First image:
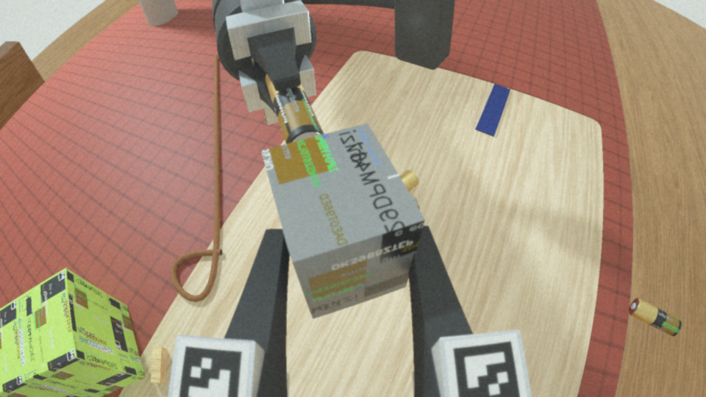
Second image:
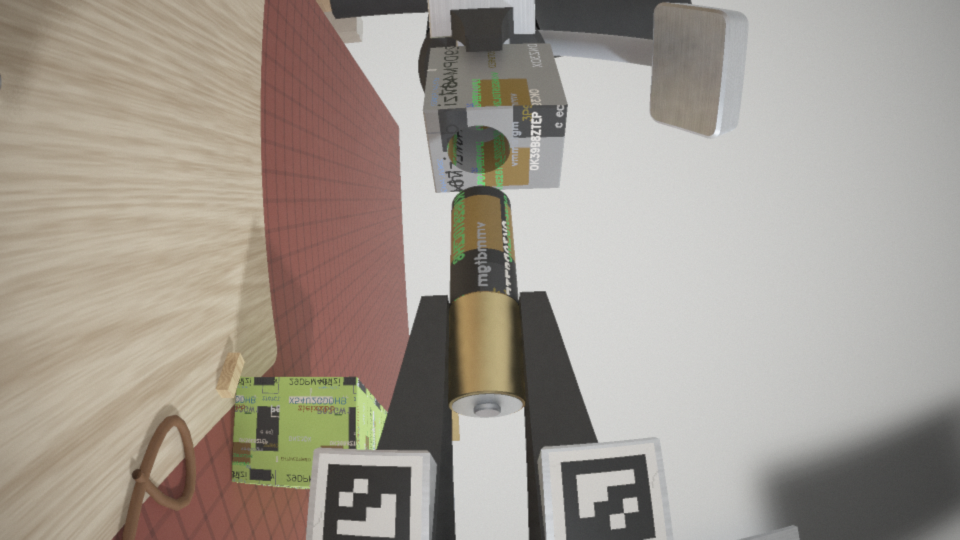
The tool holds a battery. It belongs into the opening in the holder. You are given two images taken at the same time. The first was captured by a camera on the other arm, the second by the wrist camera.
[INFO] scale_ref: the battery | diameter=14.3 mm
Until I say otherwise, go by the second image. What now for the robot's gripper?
It's lined up and straight, so guide it straight in.
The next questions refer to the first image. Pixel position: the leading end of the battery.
(307, 146)
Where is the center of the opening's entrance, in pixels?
(324, 188)
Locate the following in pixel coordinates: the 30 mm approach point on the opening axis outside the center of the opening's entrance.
(301, 130)
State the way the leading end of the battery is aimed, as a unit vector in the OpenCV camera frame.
[0.34, 0.74, -0.58]
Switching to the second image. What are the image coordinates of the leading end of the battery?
(481, 205)
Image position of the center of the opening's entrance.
(478, 150)
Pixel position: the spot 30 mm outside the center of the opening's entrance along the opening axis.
(481, 235)
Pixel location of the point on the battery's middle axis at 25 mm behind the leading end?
(483, 292)
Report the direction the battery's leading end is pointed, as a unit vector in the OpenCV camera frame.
[-0.02, -0.81, 0.59]
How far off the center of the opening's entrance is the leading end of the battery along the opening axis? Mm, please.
20.7 mm
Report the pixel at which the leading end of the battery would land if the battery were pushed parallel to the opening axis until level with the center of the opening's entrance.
(479, 150)
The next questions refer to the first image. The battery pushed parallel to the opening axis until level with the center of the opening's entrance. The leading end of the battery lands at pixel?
(324, 188)
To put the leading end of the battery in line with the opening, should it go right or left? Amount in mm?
0.0 mm
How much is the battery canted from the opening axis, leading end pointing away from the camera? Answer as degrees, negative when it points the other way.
0
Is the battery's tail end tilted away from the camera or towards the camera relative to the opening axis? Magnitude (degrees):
0°
